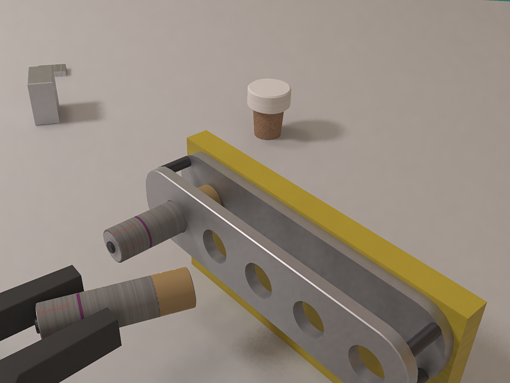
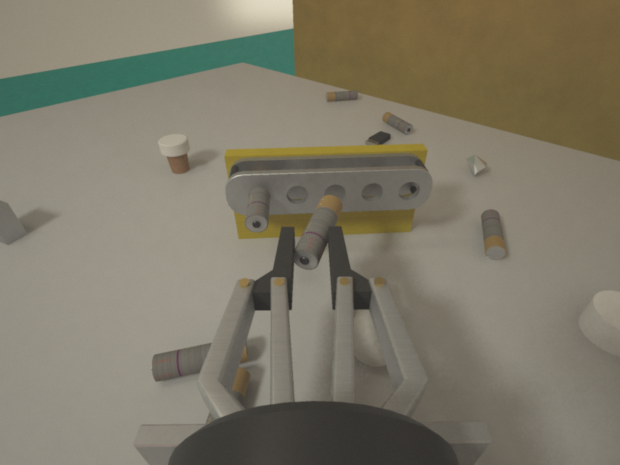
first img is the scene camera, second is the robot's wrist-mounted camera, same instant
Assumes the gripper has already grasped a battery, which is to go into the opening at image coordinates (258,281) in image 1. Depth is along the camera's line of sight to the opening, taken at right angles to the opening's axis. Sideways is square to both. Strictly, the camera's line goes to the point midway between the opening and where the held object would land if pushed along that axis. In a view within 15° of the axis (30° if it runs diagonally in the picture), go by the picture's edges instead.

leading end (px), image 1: (191, 286)
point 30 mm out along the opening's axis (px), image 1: (193, 319)
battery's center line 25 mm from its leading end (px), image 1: (118, 305)
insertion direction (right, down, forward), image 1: [0.74, -0.36, 0.56]
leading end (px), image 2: (331, 204)
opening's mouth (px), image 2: (335, 193)
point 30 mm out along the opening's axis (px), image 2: (340, 219)
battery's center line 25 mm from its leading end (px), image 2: (319, 229)
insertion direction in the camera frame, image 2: [-0.06, -0.62, 0.78]
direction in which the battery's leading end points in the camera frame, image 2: [0.31, -0.61, 0.73]
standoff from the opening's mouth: 26.5 mm
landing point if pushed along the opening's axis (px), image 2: (327, 182)
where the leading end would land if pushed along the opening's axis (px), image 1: (248, 254)
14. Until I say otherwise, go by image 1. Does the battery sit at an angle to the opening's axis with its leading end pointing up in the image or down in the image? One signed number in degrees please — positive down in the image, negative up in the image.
+15
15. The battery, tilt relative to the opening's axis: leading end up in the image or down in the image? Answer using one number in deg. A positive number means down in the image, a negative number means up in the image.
+15
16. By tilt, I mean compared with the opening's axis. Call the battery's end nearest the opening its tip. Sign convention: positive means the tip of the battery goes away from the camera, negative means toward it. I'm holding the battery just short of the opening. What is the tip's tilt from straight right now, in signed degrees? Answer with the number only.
-15
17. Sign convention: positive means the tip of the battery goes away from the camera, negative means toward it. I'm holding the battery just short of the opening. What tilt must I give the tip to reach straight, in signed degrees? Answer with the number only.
15
